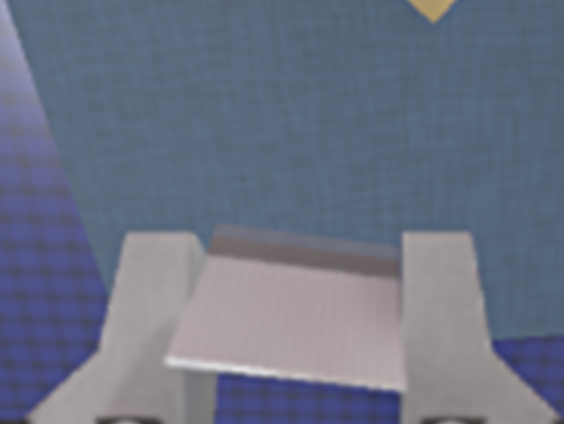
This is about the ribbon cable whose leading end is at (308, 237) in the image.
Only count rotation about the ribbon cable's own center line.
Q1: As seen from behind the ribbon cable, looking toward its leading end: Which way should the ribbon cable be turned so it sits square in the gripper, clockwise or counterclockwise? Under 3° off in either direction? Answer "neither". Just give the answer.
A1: Counterclockwise

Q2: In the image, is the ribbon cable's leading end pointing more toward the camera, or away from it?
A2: Away
